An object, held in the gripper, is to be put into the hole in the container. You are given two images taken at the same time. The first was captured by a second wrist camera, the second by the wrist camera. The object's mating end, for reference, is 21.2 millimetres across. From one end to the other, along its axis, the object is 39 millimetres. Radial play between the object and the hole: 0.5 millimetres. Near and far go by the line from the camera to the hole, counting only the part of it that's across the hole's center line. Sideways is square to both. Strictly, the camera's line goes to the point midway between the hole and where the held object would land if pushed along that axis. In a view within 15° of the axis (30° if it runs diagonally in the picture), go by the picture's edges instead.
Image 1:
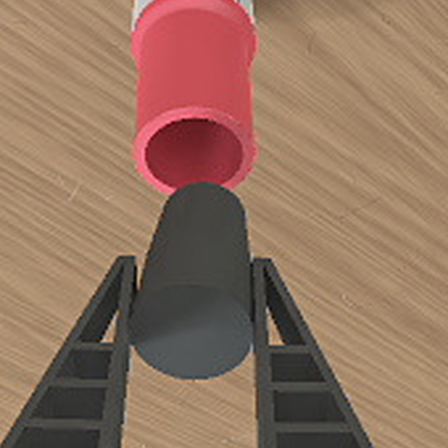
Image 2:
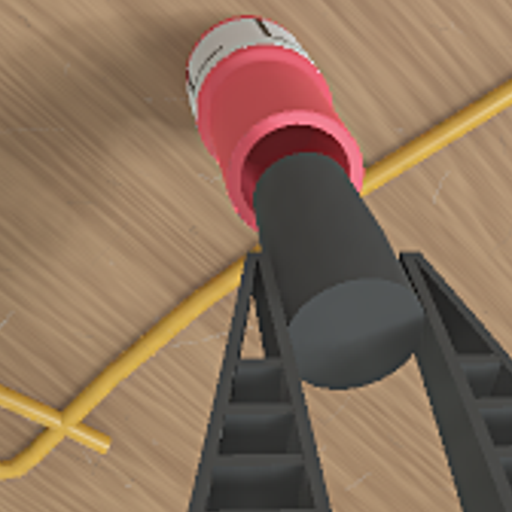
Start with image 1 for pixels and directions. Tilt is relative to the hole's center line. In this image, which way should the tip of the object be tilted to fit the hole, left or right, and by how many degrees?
Left, 4 degrees

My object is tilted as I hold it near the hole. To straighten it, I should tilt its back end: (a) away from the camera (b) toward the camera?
a

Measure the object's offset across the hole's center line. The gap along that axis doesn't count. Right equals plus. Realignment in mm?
-2.0 mm

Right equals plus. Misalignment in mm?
2.0 mm

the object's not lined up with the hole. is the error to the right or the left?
to the right

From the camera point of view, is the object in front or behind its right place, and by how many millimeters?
Behind, 3.0 mm

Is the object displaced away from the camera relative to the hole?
Yes
